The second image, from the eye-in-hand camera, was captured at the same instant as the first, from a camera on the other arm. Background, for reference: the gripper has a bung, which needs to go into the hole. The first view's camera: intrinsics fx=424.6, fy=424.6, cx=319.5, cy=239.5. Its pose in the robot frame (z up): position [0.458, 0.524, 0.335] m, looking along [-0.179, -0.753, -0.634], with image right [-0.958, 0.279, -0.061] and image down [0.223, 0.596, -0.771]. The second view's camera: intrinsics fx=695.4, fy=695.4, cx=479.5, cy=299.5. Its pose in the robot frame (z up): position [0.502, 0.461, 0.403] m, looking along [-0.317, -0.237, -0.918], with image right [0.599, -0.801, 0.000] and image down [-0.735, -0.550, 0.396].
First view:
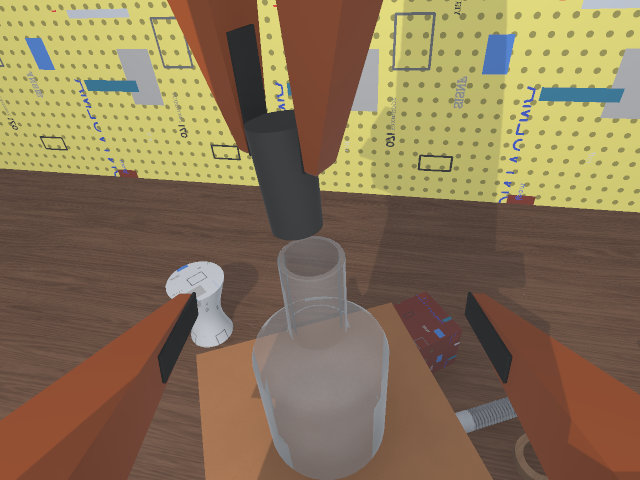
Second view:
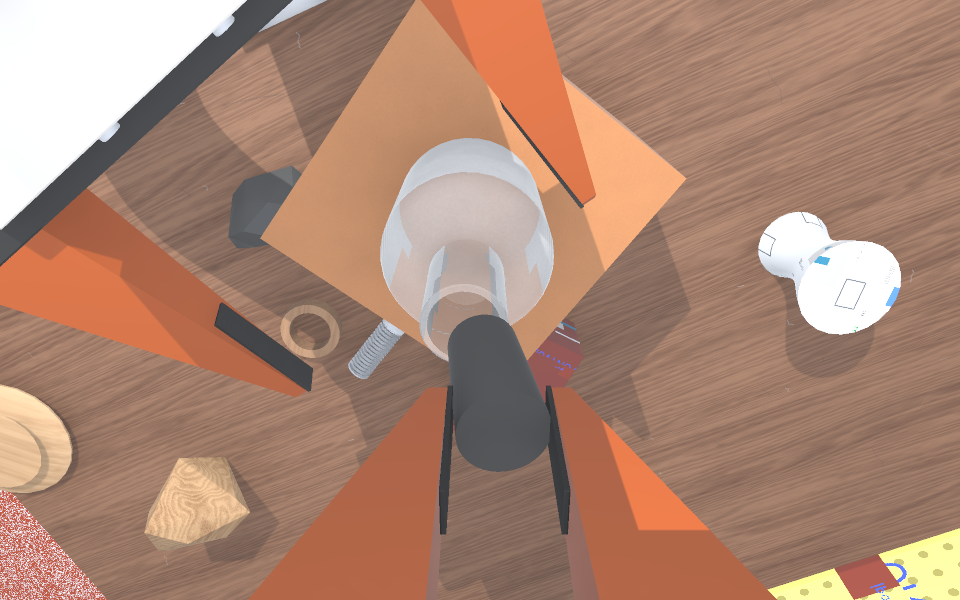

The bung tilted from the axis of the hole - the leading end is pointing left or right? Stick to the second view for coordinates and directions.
Left

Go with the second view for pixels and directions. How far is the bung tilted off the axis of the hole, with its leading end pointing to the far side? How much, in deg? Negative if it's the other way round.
-3

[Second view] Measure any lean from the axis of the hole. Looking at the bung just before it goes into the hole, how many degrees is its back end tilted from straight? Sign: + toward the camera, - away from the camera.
-3°

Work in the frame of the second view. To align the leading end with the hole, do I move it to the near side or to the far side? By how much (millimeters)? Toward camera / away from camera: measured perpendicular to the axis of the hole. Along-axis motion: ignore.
Near side, 0.1 mm

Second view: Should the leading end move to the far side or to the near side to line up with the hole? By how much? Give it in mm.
Near side, 0.1 mm
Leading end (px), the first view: (297, 226)
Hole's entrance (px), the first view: (311, 256)
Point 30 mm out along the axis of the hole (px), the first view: (303, 181)
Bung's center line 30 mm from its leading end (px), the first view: (281, 138)
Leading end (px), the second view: (482, 345)
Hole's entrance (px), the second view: (463, 325)
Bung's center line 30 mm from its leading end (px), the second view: (500, 417)
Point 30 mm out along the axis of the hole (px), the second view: (460, 384)
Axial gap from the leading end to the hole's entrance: 11.1 mm
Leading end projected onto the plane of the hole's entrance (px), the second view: (482, 326)
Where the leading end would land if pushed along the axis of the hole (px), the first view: (300, 251)

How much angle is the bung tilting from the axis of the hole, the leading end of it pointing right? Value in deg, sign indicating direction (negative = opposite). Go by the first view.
3

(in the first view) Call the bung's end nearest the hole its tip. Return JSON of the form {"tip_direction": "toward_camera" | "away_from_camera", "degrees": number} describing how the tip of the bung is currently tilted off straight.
{"tip_direction": "toward_camera", "degrees": 7}

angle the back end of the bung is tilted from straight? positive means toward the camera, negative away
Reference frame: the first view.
-7°
